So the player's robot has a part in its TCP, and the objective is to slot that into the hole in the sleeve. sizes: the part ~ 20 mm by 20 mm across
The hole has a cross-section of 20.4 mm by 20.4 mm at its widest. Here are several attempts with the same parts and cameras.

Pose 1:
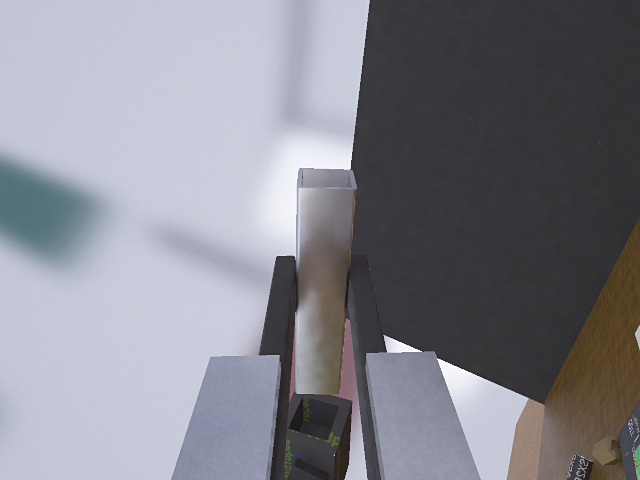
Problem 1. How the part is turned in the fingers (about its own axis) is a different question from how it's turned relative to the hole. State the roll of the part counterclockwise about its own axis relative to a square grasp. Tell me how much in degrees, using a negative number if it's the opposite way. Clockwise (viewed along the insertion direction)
0

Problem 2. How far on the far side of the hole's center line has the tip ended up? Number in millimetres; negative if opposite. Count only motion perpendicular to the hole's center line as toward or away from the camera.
-0.6
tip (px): (317, 376)

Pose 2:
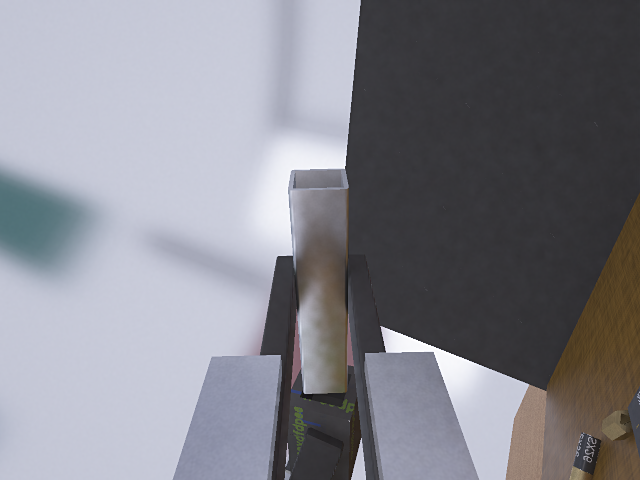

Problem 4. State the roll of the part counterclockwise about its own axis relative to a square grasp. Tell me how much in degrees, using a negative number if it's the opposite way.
0

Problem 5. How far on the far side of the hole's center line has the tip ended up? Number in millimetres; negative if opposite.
-2.5
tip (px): (324, 375)

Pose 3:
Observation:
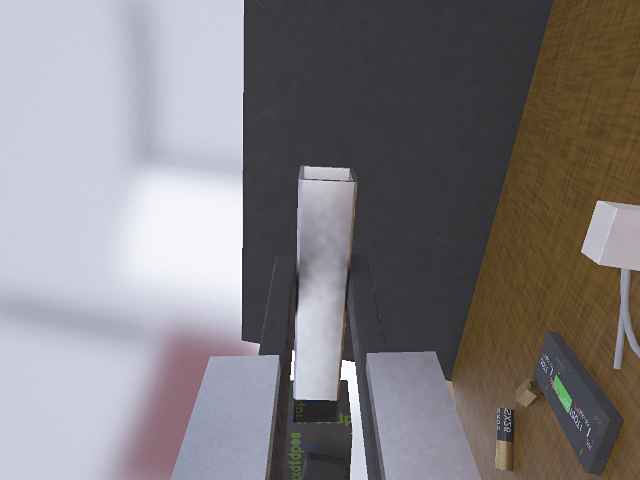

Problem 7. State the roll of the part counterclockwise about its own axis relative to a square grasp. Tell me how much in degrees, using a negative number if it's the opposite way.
0

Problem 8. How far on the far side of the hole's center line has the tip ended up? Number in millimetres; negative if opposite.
1.9
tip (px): (316, 382)

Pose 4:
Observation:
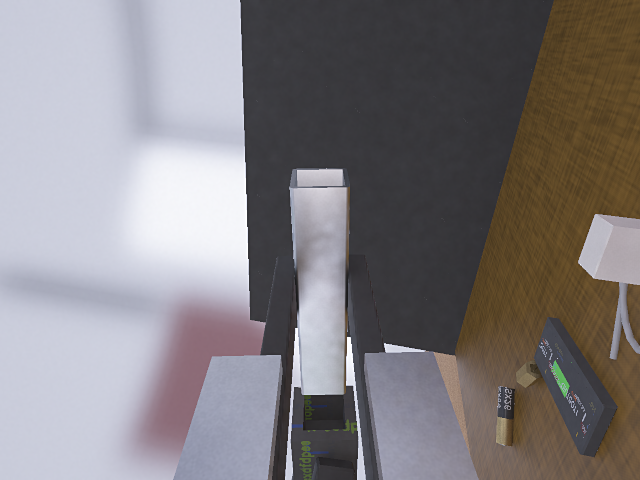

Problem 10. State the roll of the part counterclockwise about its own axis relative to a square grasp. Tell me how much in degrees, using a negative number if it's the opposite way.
0

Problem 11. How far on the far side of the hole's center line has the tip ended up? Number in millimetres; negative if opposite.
0.0
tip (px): (323, 377)

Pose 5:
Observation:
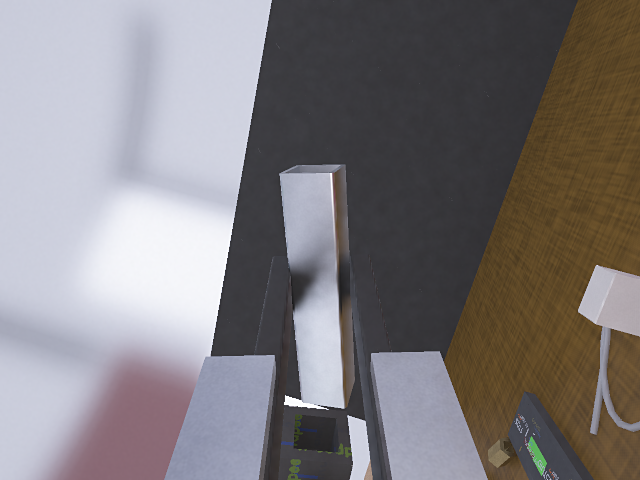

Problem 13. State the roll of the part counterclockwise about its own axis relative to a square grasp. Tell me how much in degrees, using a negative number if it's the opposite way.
-16

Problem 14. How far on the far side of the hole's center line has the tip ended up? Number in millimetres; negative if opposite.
1.1
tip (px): (329, 389)

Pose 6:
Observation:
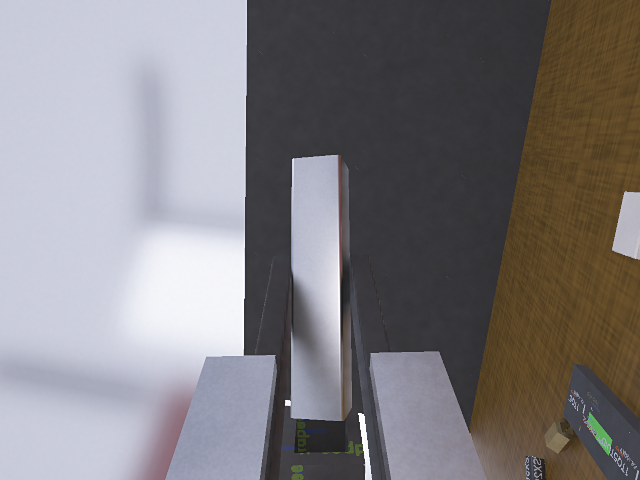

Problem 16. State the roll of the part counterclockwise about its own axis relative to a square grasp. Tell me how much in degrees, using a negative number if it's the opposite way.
-13

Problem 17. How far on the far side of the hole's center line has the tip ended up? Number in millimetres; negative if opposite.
-2.2
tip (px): (322, 411)

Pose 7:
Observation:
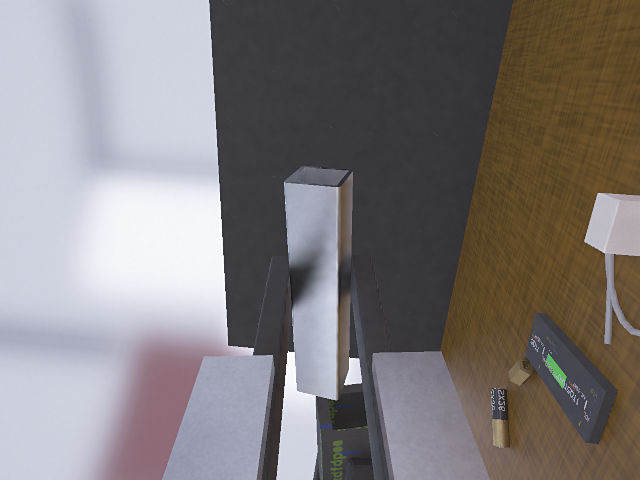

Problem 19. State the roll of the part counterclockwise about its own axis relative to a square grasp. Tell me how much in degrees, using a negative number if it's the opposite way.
-18

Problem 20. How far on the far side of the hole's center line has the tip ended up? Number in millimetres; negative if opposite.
2.7
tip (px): (323, 379)

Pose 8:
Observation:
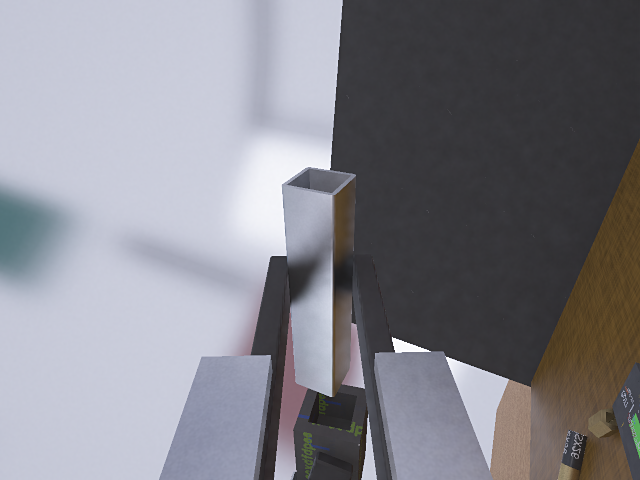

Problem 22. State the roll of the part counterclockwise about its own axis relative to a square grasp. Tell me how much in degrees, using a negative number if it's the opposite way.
-26

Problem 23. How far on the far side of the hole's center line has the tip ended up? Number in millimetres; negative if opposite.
2.0
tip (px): (323, 374)
